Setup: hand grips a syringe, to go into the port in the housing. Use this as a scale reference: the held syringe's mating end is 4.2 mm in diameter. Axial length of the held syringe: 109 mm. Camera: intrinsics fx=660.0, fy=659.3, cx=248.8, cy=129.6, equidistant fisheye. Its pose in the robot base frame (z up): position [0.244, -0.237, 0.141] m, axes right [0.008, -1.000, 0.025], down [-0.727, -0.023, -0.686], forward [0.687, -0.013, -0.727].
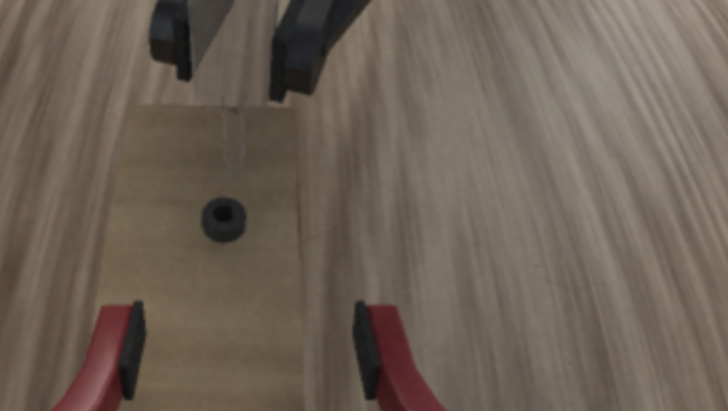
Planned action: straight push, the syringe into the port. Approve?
Not yet. Shift the syringe 2.1 mm to the left and 2.5 mm toward the viewer. Then guide it straight in.
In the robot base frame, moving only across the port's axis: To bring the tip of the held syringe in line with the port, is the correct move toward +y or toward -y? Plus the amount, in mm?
2.0 mm +y
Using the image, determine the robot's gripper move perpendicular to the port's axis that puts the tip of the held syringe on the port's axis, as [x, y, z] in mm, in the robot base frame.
[-2.6, 2.0, 0.0]
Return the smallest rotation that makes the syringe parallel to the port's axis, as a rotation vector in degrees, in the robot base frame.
[1, 0, 0]
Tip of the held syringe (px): [234, 172]
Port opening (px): [223, 213]
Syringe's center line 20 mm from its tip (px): [233, 100]
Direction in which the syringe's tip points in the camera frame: [-0.01, 0.68, 0.73]
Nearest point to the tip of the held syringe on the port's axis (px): [223, 182]
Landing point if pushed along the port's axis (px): [233, 204]
